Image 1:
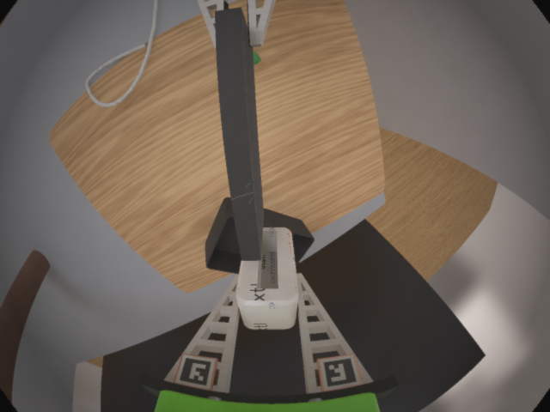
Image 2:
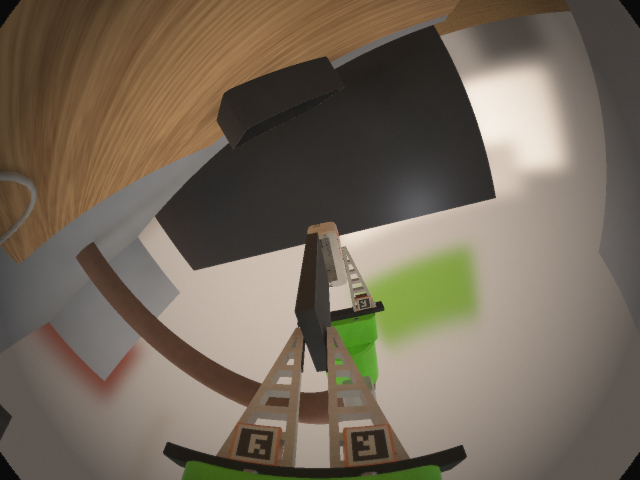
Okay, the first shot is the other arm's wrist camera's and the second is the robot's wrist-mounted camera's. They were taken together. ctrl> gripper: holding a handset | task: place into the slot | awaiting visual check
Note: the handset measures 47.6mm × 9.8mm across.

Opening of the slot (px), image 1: (268, 255)
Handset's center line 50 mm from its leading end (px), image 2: (317, 284)
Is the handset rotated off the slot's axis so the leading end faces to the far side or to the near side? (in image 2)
Far side
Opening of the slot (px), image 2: (328, 260)
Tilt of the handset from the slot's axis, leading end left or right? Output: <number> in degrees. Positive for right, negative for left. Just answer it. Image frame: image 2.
+2
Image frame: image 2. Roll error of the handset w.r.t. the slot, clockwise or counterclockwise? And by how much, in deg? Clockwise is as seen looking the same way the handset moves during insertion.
0°
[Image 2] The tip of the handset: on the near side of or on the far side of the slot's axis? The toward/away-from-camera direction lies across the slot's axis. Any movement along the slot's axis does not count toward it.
Near side
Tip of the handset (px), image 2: (318, 256)
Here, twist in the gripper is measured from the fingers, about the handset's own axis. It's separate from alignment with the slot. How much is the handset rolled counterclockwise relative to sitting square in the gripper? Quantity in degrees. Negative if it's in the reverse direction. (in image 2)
+11
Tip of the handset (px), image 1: (254, 233)
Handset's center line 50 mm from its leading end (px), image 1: (245, 150)
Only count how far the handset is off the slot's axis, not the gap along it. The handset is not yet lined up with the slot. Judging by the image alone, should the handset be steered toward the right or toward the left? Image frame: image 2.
Toward the right
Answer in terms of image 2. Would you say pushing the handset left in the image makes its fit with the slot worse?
Yes
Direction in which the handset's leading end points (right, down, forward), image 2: [0.00, -0.35, 0.94]
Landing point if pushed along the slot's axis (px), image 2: (317, 253)
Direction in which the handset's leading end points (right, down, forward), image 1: [0.05, 0.88, 0.47]
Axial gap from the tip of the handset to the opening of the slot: 8.2 mm
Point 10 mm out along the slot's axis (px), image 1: (267, 242)
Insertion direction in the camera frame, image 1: [0.02, 0.87, 0.50]
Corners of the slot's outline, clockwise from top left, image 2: (317, 239), (328, 237), (337, 280), (327, 282)
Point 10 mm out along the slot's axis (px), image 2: (328, 265)
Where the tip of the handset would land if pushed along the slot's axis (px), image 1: (255, 244)
